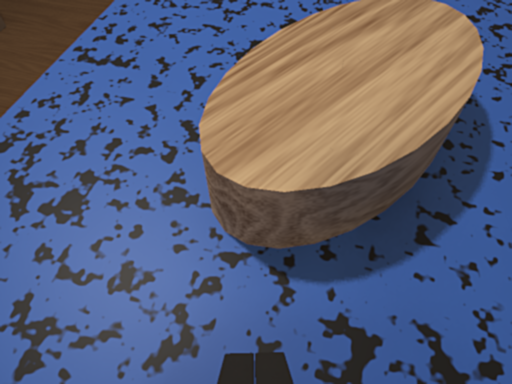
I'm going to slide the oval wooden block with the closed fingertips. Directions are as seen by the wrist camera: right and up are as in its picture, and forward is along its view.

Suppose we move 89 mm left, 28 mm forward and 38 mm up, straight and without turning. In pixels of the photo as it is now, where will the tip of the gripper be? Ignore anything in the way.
(17, 239)

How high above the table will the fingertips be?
15 mm

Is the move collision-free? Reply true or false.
true

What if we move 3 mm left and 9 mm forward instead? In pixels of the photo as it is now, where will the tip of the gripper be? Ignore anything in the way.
(246, 364)
